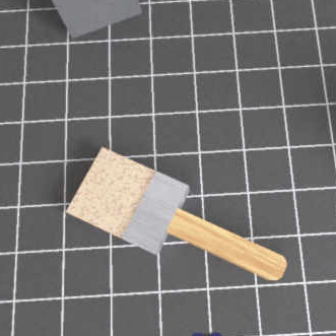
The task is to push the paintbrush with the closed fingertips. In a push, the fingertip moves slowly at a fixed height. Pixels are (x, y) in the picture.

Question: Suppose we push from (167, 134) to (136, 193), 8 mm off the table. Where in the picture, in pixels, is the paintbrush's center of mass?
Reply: (162, 216)

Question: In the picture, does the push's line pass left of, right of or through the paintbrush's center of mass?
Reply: Left of it

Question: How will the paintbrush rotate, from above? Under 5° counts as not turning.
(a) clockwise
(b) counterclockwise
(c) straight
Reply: b
